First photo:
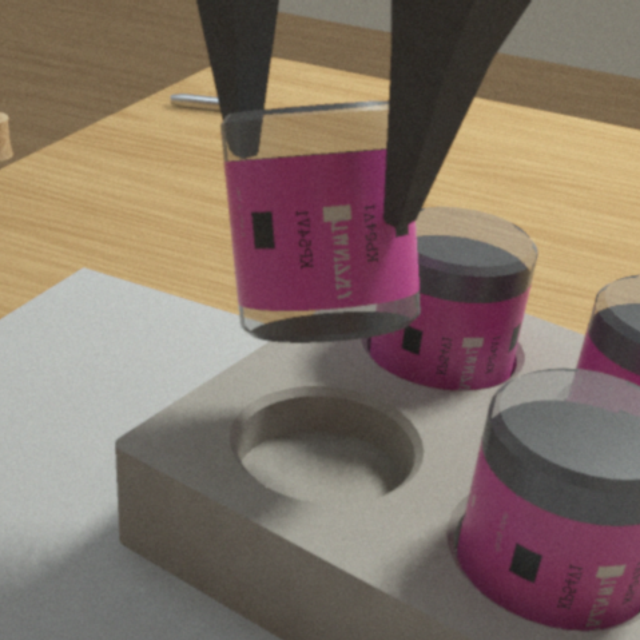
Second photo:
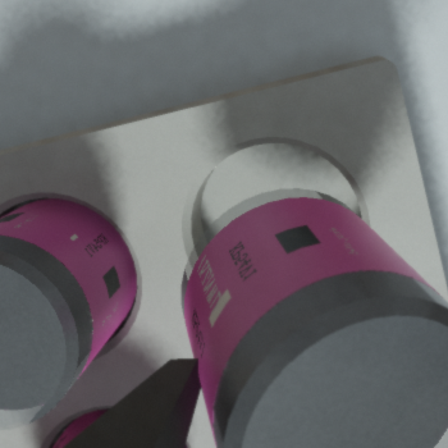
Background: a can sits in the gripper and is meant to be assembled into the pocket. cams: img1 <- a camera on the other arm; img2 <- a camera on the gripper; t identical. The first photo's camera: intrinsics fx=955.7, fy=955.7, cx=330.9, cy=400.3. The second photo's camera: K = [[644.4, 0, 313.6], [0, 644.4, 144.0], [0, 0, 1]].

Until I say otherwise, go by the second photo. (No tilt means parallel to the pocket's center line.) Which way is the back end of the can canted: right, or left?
It's canted right.
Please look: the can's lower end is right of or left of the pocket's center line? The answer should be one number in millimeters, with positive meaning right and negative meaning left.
4.7
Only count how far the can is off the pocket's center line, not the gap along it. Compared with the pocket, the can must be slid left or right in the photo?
Left
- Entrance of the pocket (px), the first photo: [327, 440]
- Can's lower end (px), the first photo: [330, 326]
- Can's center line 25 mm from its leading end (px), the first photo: [322, 222]
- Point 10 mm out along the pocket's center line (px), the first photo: [330, 408]
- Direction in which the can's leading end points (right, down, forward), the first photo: [0.08, 0.96, 0.26]
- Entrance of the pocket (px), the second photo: [275, 230]
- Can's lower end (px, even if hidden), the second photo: [280, 280]
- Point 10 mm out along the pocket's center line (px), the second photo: [271, 242]
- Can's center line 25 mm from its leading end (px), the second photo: [317, 342]
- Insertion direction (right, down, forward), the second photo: [0.04, -0.17, 0.98]
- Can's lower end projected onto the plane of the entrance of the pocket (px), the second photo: [292, 235]
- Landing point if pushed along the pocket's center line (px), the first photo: [320, 429]
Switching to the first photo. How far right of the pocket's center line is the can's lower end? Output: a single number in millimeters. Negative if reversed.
-2.2
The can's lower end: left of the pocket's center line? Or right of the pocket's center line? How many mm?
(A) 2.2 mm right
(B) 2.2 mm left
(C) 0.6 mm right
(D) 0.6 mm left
B
